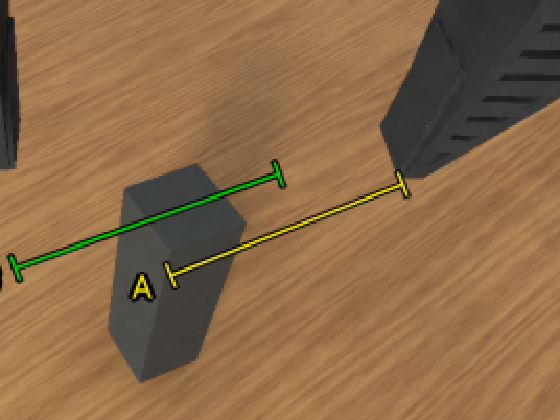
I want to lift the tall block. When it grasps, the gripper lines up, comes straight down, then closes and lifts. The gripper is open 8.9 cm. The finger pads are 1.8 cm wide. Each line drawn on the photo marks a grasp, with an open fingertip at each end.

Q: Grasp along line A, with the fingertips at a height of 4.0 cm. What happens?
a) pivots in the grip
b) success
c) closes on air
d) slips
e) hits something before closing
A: e
